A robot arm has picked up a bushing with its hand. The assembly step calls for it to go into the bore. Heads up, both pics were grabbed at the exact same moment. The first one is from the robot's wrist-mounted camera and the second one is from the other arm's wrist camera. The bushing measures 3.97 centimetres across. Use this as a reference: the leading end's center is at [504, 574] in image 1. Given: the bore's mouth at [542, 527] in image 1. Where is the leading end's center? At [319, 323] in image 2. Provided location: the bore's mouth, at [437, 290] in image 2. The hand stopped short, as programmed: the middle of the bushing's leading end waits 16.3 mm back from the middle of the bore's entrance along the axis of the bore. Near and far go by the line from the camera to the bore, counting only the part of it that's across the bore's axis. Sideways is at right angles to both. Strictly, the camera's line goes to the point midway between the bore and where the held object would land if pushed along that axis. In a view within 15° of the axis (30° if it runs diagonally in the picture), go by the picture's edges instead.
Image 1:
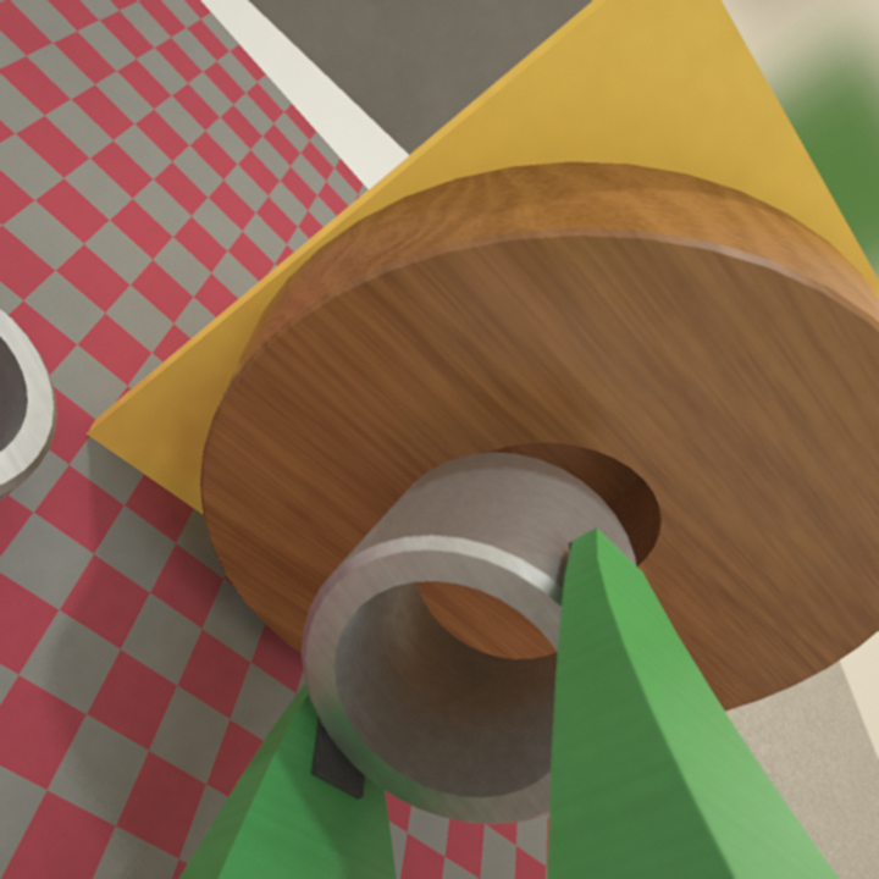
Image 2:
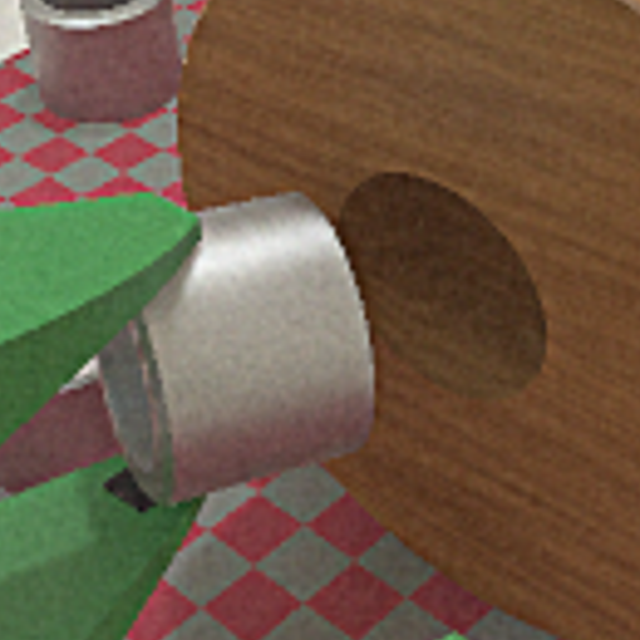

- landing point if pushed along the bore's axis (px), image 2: [388, 268]
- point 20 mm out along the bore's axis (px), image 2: [352, 360]
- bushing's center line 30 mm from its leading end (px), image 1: [450, 691]
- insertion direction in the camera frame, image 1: [0.09, -0.67, 0.73]
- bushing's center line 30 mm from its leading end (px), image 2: [123, 371]

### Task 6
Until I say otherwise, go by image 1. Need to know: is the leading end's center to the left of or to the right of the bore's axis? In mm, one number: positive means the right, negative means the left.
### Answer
-6
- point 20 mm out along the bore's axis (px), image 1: [544, 624]
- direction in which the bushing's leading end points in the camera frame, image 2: [0.90, -0.23, 0.36]

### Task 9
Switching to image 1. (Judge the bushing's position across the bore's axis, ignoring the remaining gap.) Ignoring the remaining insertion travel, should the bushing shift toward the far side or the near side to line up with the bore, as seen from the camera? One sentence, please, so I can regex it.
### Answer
It should shift toward the far side.

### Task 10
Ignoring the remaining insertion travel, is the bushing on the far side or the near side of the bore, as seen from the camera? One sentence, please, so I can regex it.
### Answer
It is on the near side.
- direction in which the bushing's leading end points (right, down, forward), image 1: [0.29, -0.31, 0.91]
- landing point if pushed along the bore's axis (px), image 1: [507, 497]

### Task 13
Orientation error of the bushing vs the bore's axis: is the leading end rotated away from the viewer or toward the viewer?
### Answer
away

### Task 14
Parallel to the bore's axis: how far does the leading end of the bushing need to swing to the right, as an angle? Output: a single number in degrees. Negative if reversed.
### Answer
-11

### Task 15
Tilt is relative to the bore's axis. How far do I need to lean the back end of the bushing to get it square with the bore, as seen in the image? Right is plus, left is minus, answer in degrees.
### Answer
11°

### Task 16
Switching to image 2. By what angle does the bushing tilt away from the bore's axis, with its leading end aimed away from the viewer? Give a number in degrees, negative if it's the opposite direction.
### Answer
-12

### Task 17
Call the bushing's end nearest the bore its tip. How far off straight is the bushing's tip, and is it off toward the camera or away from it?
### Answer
12°, toward the camera
